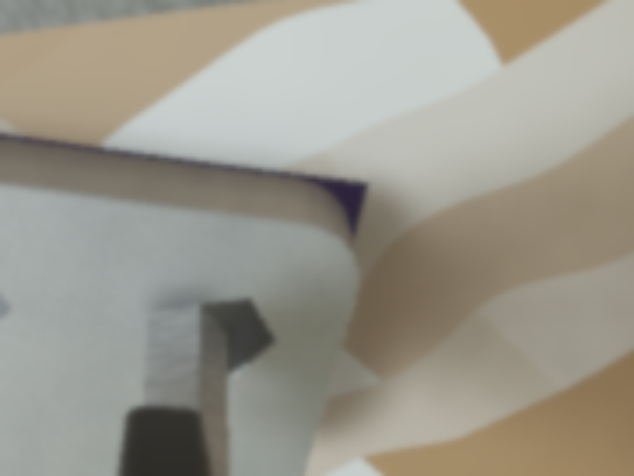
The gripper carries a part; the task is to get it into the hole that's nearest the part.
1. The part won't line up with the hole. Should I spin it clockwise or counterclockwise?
Spin it 6° clockwise.

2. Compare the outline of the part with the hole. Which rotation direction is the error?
Counterclockwise
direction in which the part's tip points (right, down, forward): [0.03, -0.52, 0.85]
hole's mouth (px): (224, 336)

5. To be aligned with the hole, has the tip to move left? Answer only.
no

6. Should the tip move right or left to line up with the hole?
right

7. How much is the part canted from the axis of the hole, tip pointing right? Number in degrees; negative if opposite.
2

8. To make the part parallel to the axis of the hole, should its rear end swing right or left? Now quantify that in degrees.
right, 2°
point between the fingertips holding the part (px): (160, 469)
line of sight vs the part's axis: 46°

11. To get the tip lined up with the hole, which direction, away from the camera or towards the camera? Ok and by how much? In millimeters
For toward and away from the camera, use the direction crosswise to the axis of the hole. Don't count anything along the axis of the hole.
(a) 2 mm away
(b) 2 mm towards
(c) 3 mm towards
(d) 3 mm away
a

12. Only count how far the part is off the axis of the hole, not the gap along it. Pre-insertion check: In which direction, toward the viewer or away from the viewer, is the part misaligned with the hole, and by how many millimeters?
Toward the viewer, 2 mm

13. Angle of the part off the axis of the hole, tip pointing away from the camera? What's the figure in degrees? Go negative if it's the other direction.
-9

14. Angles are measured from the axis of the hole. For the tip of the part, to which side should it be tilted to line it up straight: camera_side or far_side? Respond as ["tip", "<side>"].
["tip", "far_side"]
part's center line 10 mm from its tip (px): (181, 392)
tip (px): (183, 333)
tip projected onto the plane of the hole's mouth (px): (183, 328)
